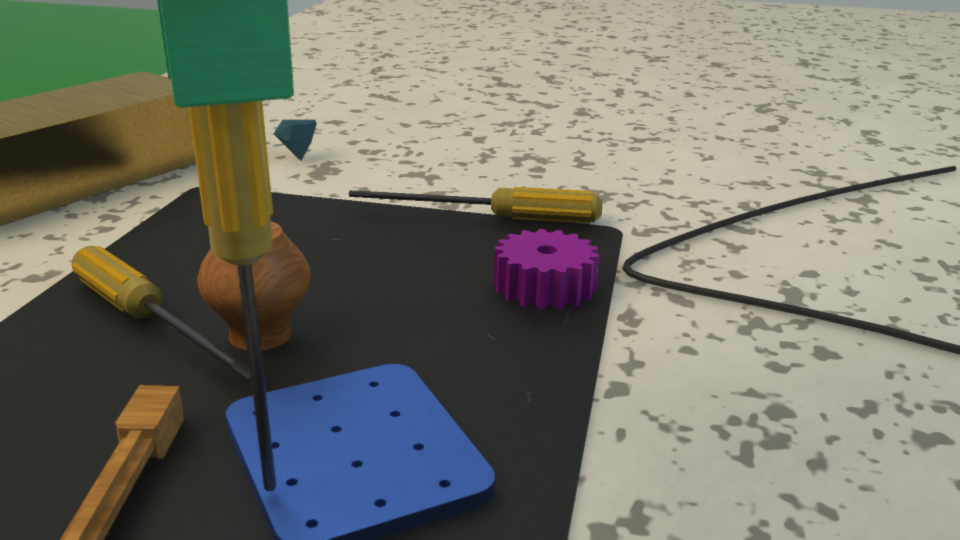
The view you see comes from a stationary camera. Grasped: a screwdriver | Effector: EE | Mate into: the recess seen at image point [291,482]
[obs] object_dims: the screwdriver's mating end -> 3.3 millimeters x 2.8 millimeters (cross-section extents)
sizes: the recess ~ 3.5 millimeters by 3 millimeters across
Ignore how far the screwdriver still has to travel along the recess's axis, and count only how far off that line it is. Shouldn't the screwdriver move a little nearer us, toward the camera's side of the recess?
No

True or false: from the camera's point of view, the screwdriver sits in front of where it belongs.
True

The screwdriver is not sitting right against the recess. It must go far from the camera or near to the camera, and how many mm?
Far from the camera, by 3.6 mm.

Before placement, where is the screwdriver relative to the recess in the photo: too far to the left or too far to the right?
It's too far to the left.

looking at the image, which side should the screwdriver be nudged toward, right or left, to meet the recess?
right

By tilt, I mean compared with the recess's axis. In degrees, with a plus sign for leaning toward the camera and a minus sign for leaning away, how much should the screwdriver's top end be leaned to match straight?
-2°

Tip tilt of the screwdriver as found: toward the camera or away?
As found, the tip is tilted 2° away from the camera.

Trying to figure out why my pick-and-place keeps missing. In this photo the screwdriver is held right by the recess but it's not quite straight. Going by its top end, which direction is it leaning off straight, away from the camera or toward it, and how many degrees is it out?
Toward the camera, 2°
